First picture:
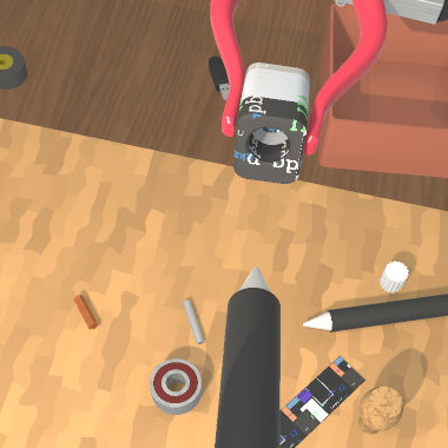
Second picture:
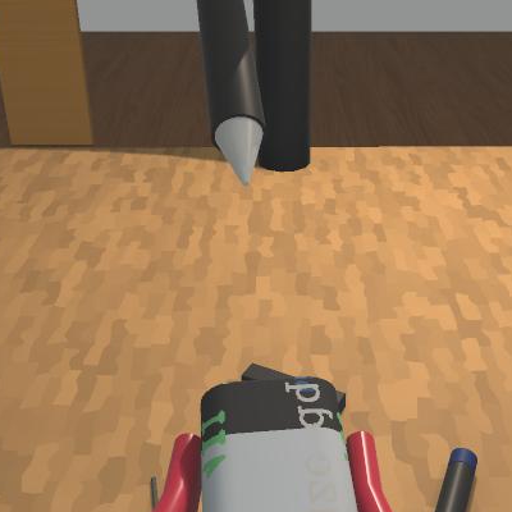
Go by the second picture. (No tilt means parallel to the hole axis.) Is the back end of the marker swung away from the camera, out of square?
No
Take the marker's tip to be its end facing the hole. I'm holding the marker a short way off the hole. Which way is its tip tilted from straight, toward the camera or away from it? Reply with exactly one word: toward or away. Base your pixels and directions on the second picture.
away
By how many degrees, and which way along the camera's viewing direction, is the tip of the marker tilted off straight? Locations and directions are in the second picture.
9.4° away from the camera
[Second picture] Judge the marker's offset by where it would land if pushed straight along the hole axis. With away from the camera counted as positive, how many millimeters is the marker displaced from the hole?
-6.7 mm
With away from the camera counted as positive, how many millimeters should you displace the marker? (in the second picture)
6.7 mm
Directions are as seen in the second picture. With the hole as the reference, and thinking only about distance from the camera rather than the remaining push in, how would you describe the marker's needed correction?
Further from the camera
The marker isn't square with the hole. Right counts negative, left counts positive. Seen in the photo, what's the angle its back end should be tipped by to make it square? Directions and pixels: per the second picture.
-1.8°
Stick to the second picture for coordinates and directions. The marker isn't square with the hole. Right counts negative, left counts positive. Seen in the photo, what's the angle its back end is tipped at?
1.8°
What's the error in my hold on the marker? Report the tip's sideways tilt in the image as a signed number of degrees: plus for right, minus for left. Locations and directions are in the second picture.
1.8°
